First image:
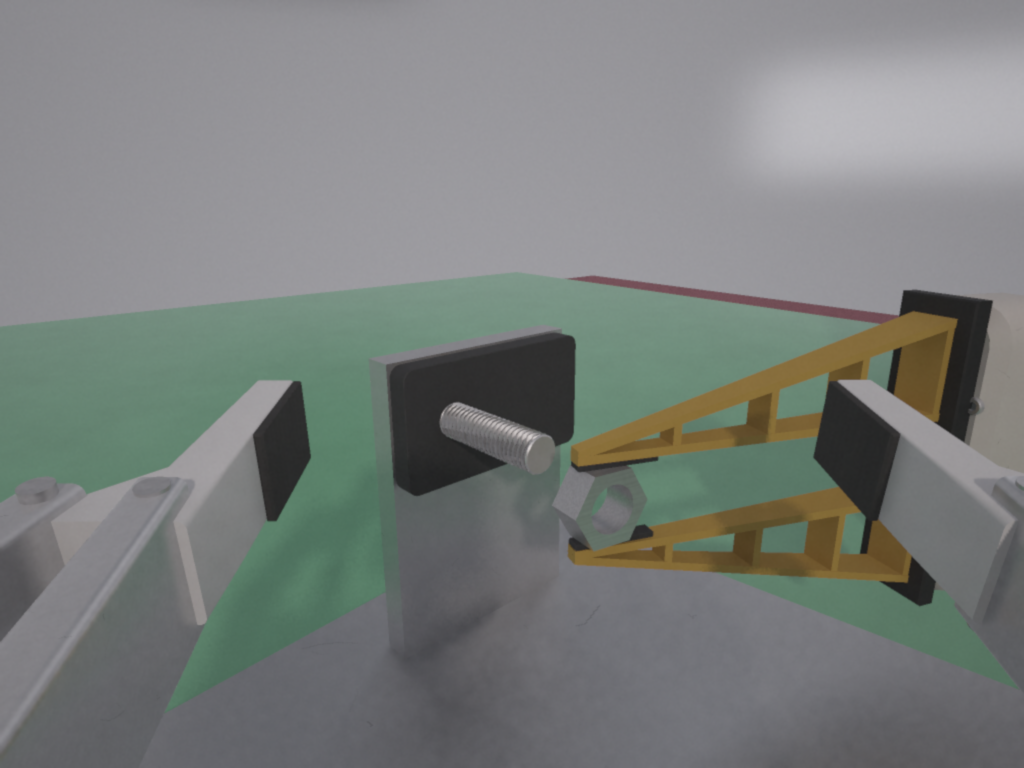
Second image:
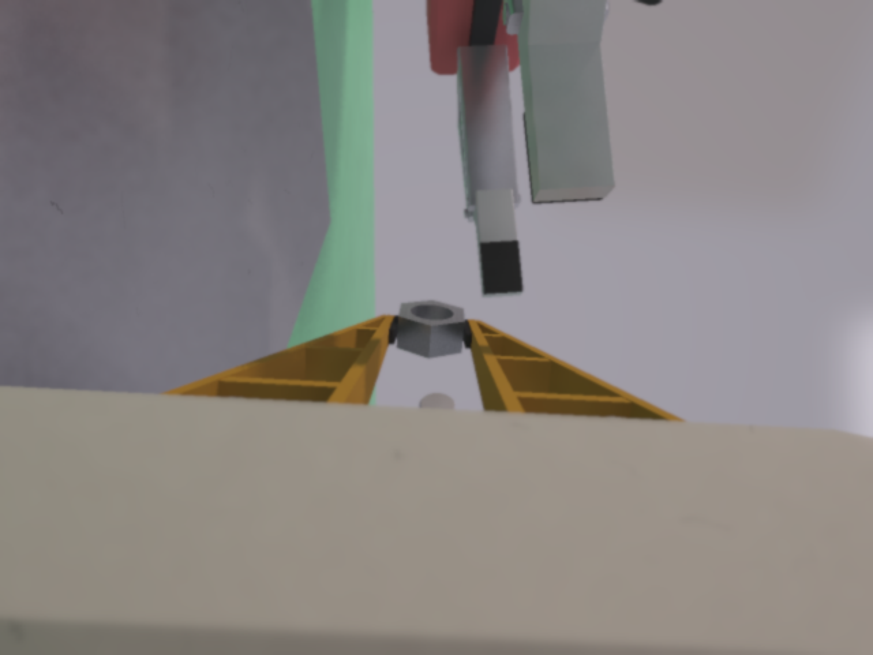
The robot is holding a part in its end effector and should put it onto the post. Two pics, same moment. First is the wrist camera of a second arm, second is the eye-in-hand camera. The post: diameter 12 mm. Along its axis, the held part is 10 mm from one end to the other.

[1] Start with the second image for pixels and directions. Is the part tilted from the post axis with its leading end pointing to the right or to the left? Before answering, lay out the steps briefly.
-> Leading end at [429, 343]
10 mm back along its center line: [432, 312]
If it were straight, that would be at [430, 315]
The difference has a component of 0.9 px to the right
At about 3.38 px/mm, that's 0.9 / 3.38 = 0.3 mm
Its back end leans asin(0.3 / 10) = 2° that way, so its leading end points to the left
Answer: Left

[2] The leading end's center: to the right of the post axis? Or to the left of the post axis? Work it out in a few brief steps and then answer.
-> Leading end at [429, 343], post at [437, 404]
Gap along the axis ≈ 20.7 mm
Pushed straight on, it lands at [426, 395]
Its miss has a component of 11.5 px to the left
Scale that way ≈ 3.1 px/mm
Offset = 11.5 / 3.1 = 3.7 mm
Answer: Left

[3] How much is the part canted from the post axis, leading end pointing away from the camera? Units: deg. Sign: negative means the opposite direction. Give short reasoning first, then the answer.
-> Leading end at [429, 343]
10 mm back along its center line: [432, 312]
If it were straight, that would be at [430, 315]
The difference has a component of 3.4 px further from the camera
At about 1.77 px/mm, that's 3.4 / 1.77 = 1.9 mm
Its back end leans asin(1.9 / 10) = 11° that way, so its leading end points nearer to the camera
Answer: -11

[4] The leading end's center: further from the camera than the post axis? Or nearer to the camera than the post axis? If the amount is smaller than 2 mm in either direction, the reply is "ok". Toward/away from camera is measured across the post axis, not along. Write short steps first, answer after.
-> The second image: leading end at [429, 343], post at [437, 404]
The first image: leading end at [587, 495], post at [541, 455]
Let g be the gap along the axis, d the offset away from the second image's camera, and s the offset to the right in the second image
s ≈ -3.7 mm
In the second image it looks 18.0 mm out along the axis: 0.75 g + 0.66 d + 0.01 s = 18.0
In the first image it looks 14.6 mm out along the axis: 0.75 g - 0.58 d - 0.32 s = 14.6
Solving: g = 20.8 mm, d = 3.7 mm
Answer: Further
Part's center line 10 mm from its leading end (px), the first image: [612, 509]
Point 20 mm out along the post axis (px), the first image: [595, 476]
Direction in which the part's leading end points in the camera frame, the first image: [-0.50, -0.21, 0.84]
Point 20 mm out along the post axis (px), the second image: [441, 353]
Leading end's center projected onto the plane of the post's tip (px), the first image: [531, 470]

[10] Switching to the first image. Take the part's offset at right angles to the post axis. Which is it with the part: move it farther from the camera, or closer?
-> Move it farther from the camera, 1.4 mm.

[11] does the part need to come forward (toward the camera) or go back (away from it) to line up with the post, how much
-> back, 1.4 mm

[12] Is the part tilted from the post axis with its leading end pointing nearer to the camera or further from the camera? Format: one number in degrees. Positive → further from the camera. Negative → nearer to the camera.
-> 10

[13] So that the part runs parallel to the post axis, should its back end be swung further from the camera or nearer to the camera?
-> Further
